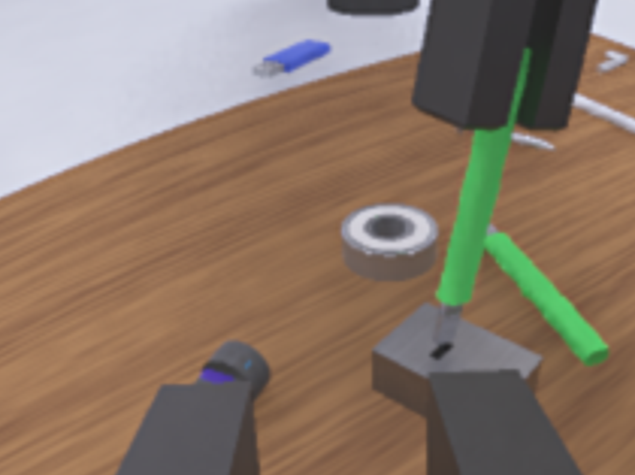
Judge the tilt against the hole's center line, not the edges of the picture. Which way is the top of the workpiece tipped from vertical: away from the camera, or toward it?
away
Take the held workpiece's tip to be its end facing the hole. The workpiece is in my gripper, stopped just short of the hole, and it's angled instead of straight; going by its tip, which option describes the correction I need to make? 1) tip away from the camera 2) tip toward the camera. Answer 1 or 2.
1
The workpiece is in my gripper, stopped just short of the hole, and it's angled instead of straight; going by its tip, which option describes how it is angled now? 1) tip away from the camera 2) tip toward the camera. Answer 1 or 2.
2
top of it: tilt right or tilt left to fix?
left
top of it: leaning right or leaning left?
right
